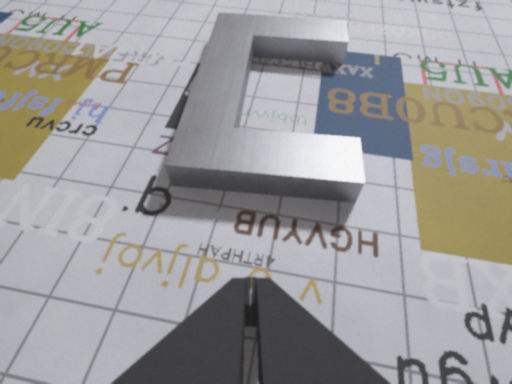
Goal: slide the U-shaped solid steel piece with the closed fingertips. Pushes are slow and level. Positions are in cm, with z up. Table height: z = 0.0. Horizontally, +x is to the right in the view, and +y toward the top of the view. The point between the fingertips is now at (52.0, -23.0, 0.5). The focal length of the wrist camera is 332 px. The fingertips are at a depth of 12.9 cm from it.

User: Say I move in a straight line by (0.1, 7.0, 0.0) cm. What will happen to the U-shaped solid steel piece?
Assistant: It slides along with almost no turn.

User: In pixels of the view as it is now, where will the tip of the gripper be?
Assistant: (253, 154)

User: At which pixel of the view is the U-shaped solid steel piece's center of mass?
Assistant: (256, 87)

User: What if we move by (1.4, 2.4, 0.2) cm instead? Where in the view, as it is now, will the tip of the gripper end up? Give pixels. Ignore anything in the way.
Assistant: (283, 229)
